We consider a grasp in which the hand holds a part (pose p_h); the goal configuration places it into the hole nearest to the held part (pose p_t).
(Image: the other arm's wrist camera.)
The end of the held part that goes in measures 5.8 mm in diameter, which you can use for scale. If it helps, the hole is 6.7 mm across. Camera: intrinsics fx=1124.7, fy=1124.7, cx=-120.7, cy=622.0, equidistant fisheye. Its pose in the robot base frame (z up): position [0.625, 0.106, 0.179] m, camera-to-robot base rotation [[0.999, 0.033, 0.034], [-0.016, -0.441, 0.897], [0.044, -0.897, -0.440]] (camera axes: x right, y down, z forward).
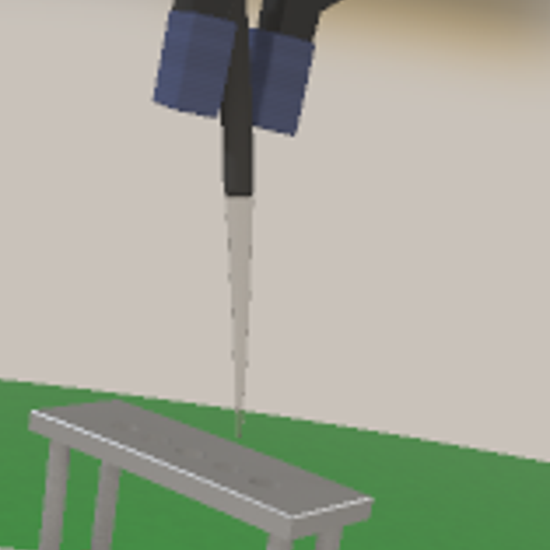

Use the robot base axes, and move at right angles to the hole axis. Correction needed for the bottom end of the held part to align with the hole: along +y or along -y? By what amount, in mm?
-y, 1.4 mm

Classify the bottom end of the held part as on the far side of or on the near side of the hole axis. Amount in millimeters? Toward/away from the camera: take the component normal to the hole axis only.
Hard to tell from this view: somewhere between 8.0 mm to the near side and 4.0 mm to the far side. A closer look or another angle would help.

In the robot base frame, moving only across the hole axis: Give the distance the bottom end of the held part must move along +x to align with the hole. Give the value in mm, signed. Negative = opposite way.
-2.0

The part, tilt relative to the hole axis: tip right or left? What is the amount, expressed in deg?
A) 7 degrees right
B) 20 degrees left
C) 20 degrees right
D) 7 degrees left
A

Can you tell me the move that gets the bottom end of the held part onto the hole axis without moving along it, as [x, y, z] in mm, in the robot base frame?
[-2.0, -1.4, 0.0]

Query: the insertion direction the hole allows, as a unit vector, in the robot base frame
[0.00, 0.00, -1.00]

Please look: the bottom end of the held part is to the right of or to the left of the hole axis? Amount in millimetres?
right, 1.4 mm

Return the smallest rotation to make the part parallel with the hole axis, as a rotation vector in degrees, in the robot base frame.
[7, 5, 0]
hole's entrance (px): (227, 467)
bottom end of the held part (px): (238, 436)
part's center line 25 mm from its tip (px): (240, 316)
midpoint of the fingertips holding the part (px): (224, 118)
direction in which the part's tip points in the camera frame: [0.05, 0.94, 0.33]
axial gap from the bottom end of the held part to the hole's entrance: 6.5 mm
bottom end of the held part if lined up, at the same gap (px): (232, 438)
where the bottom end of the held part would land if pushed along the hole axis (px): (234, 466)
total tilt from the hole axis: 9 degrees
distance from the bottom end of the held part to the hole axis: 2.4 mm
